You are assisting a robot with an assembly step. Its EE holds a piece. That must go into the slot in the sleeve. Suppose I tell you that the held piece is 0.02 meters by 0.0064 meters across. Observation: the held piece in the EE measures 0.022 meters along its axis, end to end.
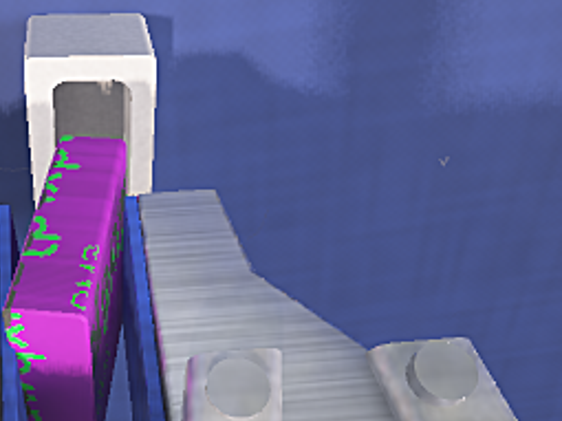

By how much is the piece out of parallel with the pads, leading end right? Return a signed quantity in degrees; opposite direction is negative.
13

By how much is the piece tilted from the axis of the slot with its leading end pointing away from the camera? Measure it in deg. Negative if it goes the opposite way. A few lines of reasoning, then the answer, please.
Leading end at (97, 218)
20 mm back along its center line: (60, 373)
If it were straight, that would be at (107, 353)
The difference has a component of 20.9 px away from the camera
At about 8.57 px/mm, that's 20.9 / 8.57 = 2.4 mm
Its tail end leans asin(2.4 / 20) = 7° that way, so its leading end points towards the camera
So: -7

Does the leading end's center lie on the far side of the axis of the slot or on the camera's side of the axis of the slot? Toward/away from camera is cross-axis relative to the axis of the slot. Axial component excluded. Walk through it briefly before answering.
Leading end at (97, 218), slot at (92, 173)
Gap along the axis ≈ 12.1 mm
Pushed straight in, it lands at (92, 160)
Its miss has a component of 12.3 px towards the camera
Scale that way ≈ 7.66 px/mm
Offset = 12.3 / 7.66 = 1.6 mm
So: camera's side
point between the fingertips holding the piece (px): (71, 256)
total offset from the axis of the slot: 1.6 mm
